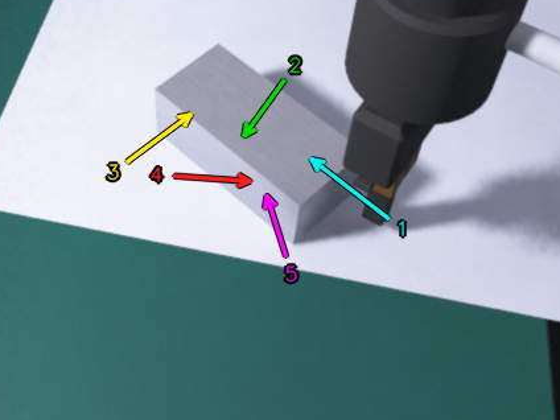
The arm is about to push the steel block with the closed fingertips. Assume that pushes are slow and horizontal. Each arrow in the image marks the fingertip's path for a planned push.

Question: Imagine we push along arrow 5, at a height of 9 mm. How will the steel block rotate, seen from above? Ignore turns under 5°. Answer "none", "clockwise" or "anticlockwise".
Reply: anticlockwise
